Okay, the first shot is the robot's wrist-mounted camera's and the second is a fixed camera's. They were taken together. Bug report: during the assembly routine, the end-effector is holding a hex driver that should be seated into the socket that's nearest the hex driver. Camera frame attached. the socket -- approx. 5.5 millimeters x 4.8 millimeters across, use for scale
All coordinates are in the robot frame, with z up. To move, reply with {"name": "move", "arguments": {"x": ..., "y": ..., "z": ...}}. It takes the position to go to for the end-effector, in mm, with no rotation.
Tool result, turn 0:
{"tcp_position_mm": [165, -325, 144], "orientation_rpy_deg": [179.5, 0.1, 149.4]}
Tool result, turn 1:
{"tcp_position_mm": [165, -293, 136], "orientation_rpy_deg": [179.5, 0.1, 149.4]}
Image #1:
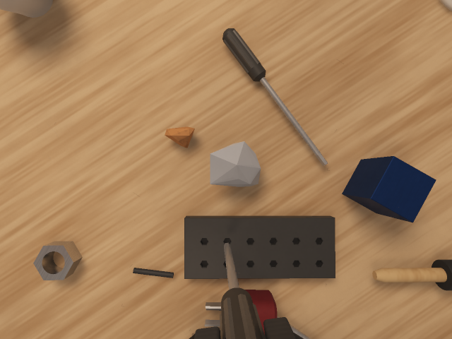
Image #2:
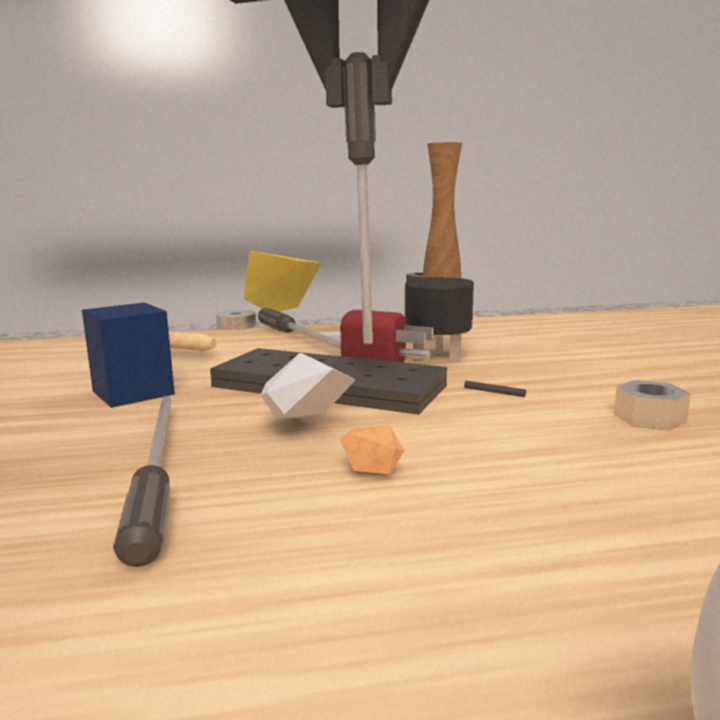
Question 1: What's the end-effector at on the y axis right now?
-293 mm

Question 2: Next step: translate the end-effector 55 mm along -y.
{"name": "move", "arguments": {"x": 165, "y": -348, "z": 136}}
